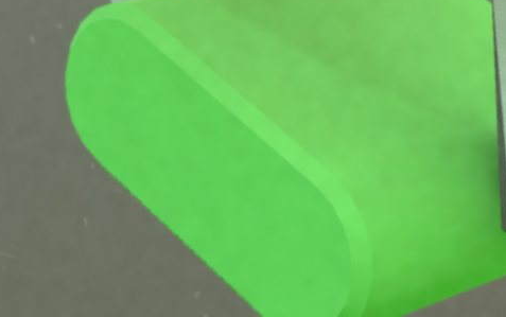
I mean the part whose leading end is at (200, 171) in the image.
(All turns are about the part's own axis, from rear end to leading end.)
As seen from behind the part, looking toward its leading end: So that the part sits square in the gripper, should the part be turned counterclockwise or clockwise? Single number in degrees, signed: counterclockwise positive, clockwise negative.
-26
